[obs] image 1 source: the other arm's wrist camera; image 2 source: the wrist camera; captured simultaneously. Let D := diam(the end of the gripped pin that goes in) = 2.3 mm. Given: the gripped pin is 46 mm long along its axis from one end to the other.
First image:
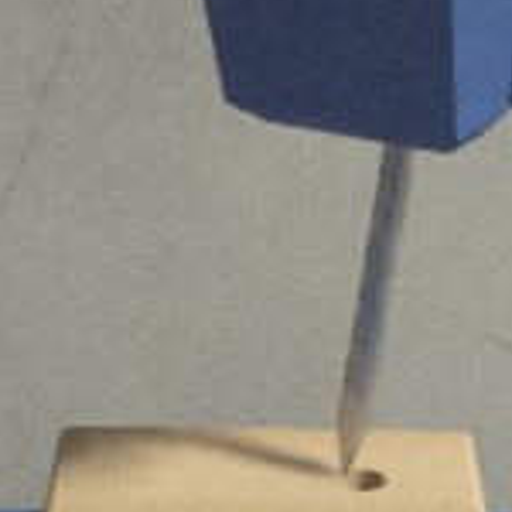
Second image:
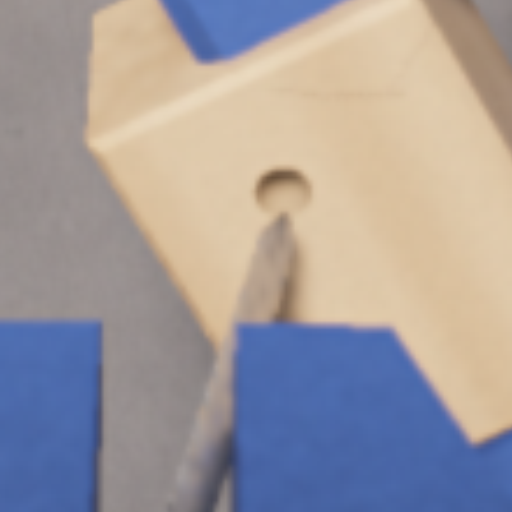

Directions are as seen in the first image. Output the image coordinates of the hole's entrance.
x=362, y=480
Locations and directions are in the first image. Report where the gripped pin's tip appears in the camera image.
x=344, y=474
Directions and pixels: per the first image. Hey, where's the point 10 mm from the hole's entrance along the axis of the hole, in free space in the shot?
x=366, y=341
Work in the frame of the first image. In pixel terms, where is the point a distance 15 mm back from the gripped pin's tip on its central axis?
x=380, y=260
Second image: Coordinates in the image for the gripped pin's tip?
x=286, y=213
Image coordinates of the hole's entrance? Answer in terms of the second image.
x=283, y=192
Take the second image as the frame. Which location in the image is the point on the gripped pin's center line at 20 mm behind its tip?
x=230, y=385
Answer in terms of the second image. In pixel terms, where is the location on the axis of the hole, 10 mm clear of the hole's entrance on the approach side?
x=288, y=285
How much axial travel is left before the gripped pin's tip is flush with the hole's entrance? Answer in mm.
0 mm
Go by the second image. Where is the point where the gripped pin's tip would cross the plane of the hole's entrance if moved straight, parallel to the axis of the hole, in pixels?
x=286, y=212
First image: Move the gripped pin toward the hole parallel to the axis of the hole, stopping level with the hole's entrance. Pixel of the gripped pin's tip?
x=344, y=476
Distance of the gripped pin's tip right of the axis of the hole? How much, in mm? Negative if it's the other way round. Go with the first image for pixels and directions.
-1
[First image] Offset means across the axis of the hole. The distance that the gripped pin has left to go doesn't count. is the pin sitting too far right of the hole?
no
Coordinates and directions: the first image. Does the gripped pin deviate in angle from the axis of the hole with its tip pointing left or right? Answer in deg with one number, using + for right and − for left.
-8
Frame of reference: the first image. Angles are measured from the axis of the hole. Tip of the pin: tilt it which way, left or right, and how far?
8° to the right
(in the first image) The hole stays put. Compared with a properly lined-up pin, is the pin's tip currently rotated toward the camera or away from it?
The tip is rotated 7° toward the camera.
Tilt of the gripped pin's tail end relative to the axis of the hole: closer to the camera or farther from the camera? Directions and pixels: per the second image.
Closer
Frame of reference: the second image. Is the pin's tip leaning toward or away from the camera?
It's leaning away from the camera.
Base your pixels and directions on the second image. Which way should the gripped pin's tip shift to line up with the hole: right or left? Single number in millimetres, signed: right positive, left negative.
0
